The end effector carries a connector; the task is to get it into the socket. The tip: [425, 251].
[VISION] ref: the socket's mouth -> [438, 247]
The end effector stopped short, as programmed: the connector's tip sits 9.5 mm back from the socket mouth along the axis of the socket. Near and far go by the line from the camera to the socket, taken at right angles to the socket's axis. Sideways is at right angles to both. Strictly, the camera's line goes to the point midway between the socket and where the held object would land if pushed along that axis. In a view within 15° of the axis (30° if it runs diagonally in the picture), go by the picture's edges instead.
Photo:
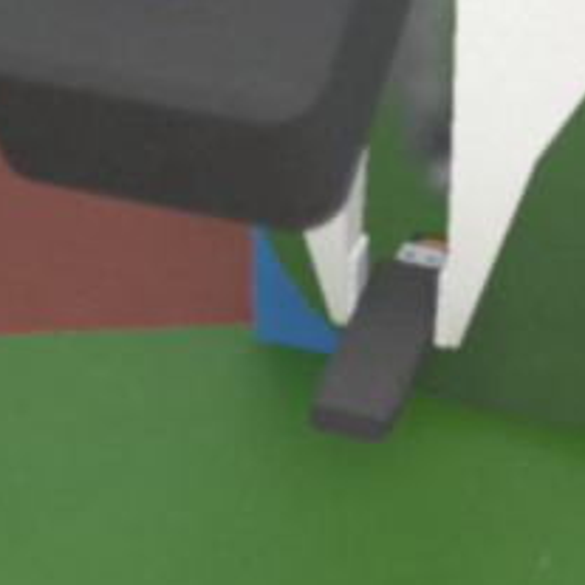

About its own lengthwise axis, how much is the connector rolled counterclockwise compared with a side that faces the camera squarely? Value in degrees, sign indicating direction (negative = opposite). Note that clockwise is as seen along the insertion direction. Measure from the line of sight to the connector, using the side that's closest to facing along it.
16.4
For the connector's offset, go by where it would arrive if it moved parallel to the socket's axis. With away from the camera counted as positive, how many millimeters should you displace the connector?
6 mm
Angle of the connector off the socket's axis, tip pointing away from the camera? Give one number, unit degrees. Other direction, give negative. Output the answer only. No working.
0.0
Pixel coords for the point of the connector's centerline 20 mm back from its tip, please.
[393, 321]
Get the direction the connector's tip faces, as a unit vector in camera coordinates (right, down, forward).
[0.22, -0.55, 0.80]
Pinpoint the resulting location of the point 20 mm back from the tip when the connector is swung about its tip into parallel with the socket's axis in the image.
[393, 321]
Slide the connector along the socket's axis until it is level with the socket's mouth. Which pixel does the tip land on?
[438, 220]
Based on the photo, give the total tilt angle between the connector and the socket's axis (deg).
0.0
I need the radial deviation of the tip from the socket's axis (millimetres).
6
